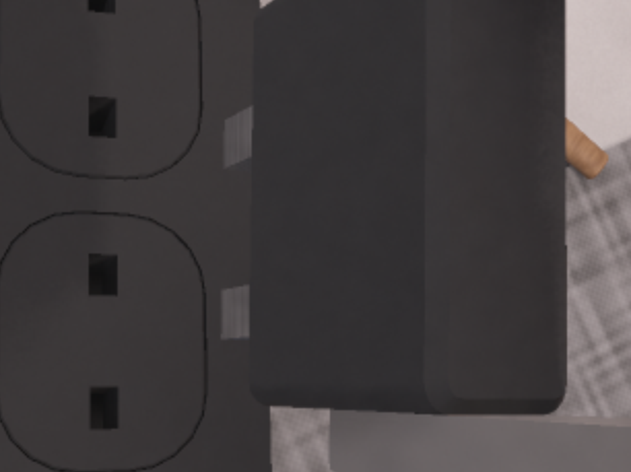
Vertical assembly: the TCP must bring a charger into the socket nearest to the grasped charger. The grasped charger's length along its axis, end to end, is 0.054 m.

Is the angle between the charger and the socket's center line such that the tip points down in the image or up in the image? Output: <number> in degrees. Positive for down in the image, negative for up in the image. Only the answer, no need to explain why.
-4
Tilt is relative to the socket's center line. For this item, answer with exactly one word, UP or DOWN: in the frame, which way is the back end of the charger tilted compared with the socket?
DOWN
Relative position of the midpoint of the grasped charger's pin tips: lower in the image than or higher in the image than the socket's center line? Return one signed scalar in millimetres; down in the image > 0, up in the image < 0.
-9.8
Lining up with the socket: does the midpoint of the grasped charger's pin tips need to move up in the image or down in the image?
down
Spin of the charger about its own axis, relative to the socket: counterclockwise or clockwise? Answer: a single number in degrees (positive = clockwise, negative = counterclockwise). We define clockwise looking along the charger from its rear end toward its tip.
0
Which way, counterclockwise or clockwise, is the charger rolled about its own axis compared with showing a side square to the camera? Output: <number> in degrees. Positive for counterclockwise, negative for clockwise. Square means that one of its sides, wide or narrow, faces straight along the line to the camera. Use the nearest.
-20
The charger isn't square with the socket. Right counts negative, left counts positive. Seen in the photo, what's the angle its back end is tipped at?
-10°
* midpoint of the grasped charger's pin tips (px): (235, 231)
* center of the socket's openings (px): (103, 340)
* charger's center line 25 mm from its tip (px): (332, 201)
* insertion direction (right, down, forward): [-0.30, 0.12, 0.95]
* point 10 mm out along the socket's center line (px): (112, 333)
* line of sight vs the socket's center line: 10°
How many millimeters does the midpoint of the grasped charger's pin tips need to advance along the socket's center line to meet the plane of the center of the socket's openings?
Hard to tell from nearly end-on: about 32 to 50 mm. A look from the side would settle it.
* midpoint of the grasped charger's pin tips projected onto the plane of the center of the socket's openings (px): (169, 285)
